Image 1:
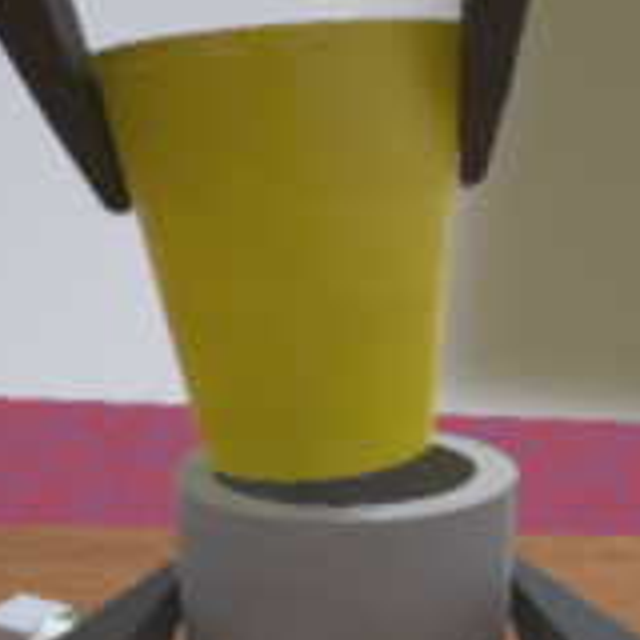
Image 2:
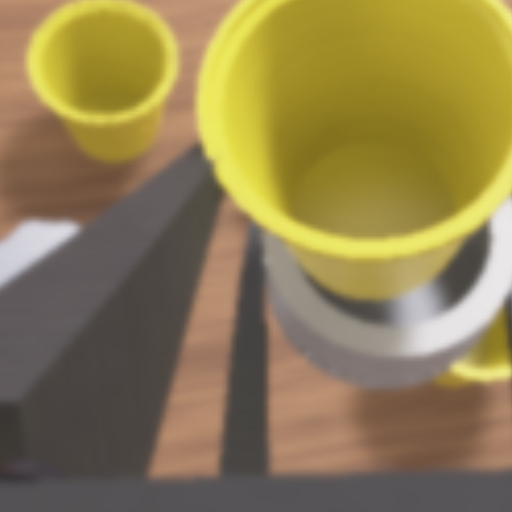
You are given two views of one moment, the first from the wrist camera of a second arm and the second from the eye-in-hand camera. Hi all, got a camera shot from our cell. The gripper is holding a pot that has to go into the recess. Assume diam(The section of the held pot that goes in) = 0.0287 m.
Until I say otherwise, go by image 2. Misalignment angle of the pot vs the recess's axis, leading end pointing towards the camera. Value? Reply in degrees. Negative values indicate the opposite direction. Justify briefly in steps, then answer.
If it were straight, the pot would be seen about 22° from end-on
It's seen about 20° from end-on
Its back end leans 22 - 20 = 2° closer to the camera, so its leading end points farther from the camera
Answer: -2

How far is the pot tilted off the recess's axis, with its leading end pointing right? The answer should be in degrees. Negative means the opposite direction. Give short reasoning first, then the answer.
Leading end at [373, 215]
30 mm back along its center line: [372, 141]
If it were straight, that would be at [387, 137]
The difference has a component of 14.5 px left
At about 7.28 px/mm, that's 14.5 / 7.28 = 2.0 mm
Its back end leans asin(2.0 / 30) = 4° that way, so its leading end points right
Answer: +4

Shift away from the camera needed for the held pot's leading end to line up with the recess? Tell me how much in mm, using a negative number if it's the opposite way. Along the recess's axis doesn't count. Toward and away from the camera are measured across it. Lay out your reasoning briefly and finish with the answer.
Image 2: leading end at [373, 215], recess at [393, 229]
Image 1: leading end at [318, 446], recess at [344, 466]
Let g be the gap along the axis, d the offset away from image 2's camera, and s the offset to the right in image 2
s ≈ -3.6 mm
In image 2 it looks 1.5 mm out along the axis: 0.36 g + 0.93 d + 0.03 s = 1.5
In image 1 it looks 2.6 mm out along the axis: 0.96 g + 0.26 d - 0.07 s = 2.6
Solving: g = 2.2 mm, d = 0.9 mm
Answer: -0.9
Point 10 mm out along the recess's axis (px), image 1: [343, 386]
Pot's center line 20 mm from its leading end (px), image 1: [302, 281]
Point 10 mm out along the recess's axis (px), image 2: [398, 207]
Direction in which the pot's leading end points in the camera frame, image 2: [-0.01, 0.39, 0.92]
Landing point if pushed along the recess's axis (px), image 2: [372, 220]
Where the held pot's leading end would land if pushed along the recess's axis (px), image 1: [318, 462]
